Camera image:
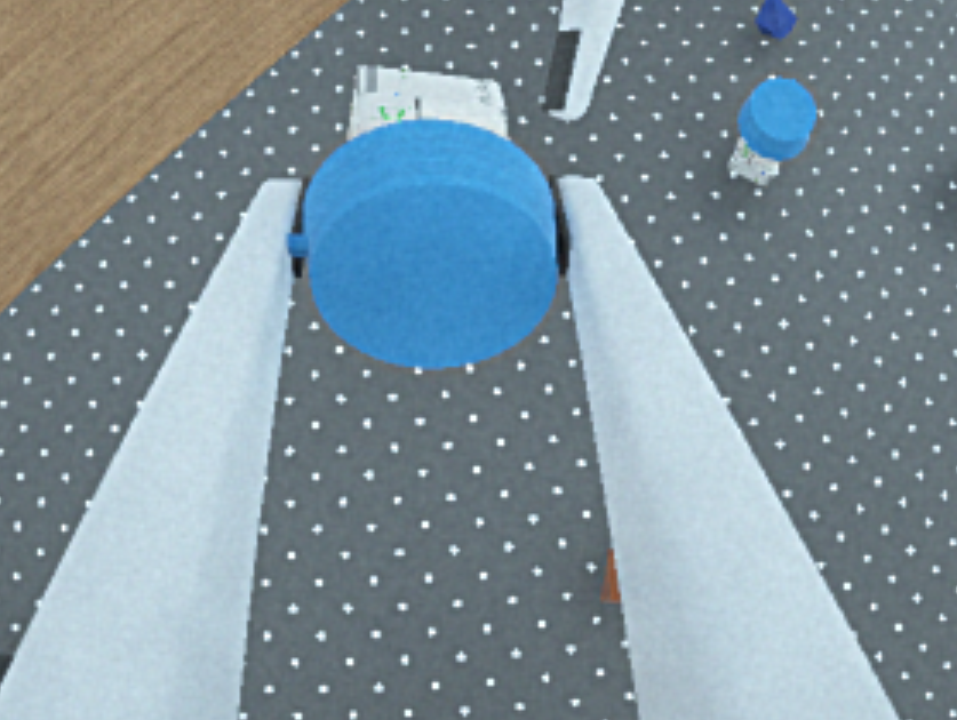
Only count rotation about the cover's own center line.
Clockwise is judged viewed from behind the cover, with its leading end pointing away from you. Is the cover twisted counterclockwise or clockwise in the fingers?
Clockwise
